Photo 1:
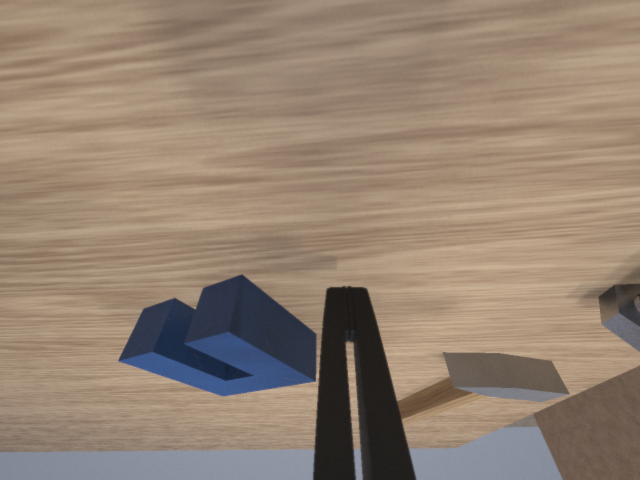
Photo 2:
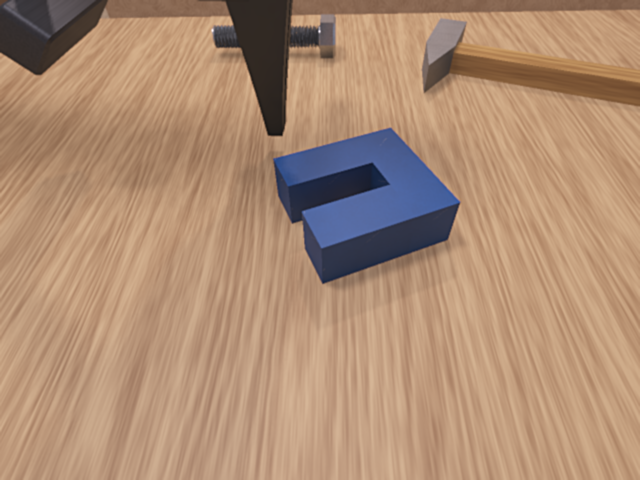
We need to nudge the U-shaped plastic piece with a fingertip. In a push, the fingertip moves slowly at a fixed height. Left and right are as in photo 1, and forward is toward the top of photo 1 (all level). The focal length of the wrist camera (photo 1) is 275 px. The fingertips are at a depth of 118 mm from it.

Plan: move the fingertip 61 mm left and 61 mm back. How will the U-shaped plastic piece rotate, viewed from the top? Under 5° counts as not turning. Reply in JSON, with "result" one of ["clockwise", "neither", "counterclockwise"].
{"result": "neither"}

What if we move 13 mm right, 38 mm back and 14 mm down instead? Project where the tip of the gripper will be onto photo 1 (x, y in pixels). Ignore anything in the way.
(362, 306)

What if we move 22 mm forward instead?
(349, 260)
